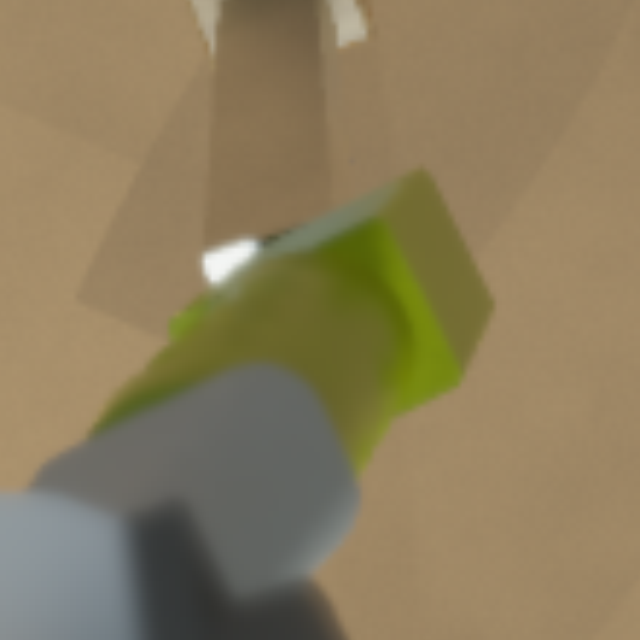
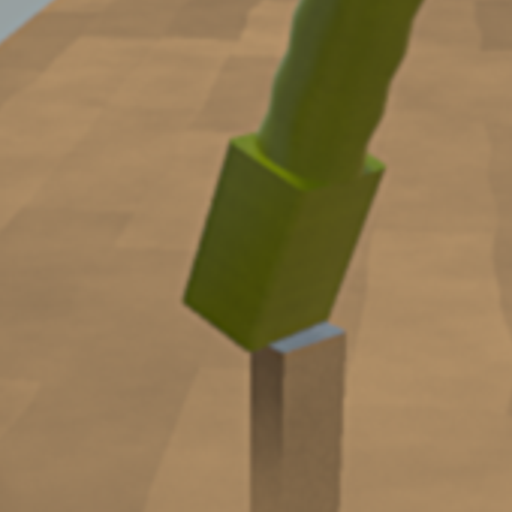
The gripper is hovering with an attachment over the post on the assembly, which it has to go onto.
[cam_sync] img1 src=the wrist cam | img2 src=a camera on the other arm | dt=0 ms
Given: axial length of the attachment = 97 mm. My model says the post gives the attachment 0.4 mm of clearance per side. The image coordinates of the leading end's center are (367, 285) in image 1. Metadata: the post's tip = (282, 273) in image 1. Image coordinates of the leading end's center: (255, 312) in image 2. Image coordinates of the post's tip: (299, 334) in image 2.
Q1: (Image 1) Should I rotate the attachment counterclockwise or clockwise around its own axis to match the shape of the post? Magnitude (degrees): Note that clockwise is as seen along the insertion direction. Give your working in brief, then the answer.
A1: Across its leading end, its midline runs from (329, 212) to (403, 358)
Matched to the post, that would run from (341, 207) to (391, 362)
So it's rolled about 9° counterclockwise
Answer: 9° clockwise
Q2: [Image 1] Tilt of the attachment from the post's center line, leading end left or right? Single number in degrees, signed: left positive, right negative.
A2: -11
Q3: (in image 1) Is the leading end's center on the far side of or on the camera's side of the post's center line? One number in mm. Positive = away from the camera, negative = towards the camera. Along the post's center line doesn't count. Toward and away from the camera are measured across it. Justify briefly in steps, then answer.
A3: Image 1: leading end at (367, 285), post at (282, 273)
Image 2: leading end at (255, 312), post at (299, 334)
Let g be the gap along the axis, d the offset away from image 1's camera, and s the offset to the right in image 1
s ≈ 5.9 mm
In image 1 it looks 0.9 mm out along the axis: 0.43 g + 0.9 d - 0.04 s = 0.9
In image 2 it looks 2.4 mm out along the axis: 0.92 g + 0.36 d - 0.17 s = 2.4
Solving: g = 3.9 mm, d = -0.6 mm
Answer: -0.6
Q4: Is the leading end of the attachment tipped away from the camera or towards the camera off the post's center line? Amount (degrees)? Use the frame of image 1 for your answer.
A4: 15° away
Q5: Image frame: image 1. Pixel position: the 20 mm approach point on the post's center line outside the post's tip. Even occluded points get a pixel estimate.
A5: (283, 412)
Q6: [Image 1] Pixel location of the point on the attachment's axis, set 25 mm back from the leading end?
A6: (299, 369)
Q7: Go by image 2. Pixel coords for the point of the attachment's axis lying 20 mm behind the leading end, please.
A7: (307, 158)
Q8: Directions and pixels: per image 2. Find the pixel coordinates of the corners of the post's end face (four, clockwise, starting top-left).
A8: (250, 336), (312, 316), (346, 331), (284, 353)
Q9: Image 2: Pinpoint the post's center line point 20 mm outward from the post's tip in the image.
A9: (302, 168)
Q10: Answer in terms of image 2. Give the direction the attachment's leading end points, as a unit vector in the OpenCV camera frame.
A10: [-0.28, 0.76, 0.59]
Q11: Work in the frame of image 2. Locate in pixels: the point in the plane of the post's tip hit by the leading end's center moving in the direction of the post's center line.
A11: (255, 343)
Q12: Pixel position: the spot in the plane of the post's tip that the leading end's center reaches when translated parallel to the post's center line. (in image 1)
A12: (364, 260)
